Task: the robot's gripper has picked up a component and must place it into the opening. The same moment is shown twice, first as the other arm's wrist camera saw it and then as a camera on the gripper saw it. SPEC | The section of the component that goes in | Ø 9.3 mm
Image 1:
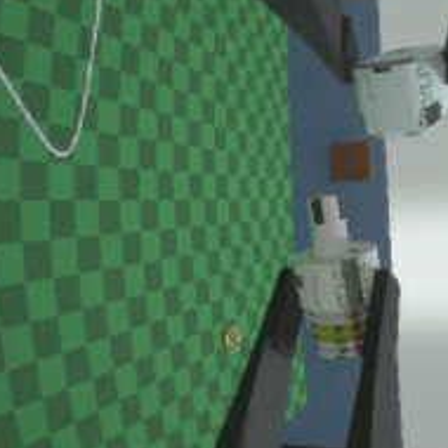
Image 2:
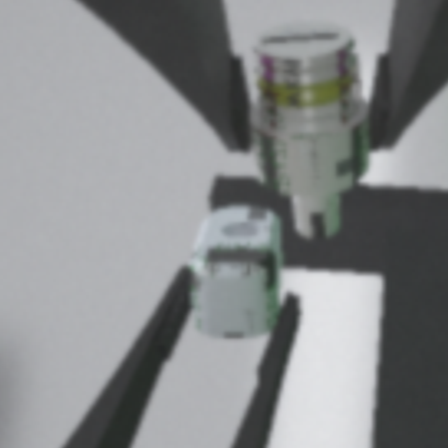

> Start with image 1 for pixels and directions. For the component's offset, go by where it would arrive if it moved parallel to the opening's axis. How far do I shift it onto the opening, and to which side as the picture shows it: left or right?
27.6 mm to the right
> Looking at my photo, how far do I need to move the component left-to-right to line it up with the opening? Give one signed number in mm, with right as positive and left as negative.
+27.6 mm
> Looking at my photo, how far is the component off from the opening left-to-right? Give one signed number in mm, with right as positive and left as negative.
-27.6 mm
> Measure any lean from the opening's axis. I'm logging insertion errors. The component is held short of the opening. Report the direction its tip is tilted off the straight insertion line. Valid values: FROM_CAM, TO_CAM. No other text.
FROM_CAM
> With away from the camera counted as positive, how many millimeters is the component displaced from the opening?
-17.9 mm
